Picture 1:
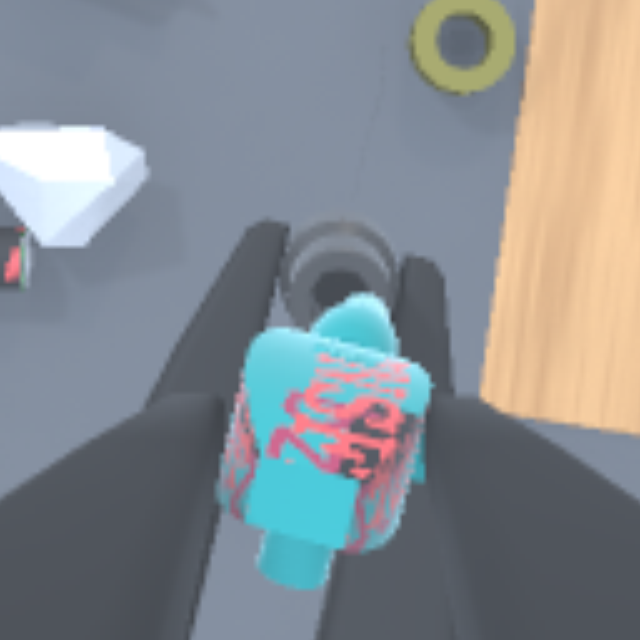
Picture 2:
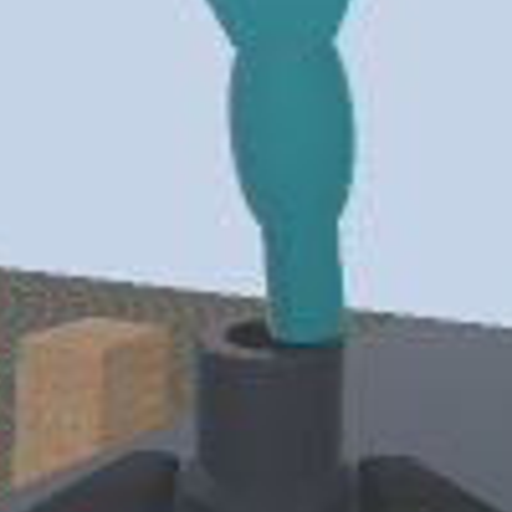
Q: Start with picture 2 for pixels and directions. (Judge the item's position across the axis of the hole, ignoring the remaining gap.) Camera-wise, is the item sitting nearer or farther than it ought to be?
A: nearer
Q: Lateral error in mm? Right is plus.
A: 3.2 mm
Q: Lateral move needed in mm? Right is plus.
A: -3.2 mm
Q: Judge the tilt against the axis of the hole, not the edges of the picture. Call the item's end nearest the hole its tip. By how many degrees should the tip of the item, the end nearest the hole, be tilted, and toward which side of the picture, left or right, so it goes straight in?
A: 5° to the left
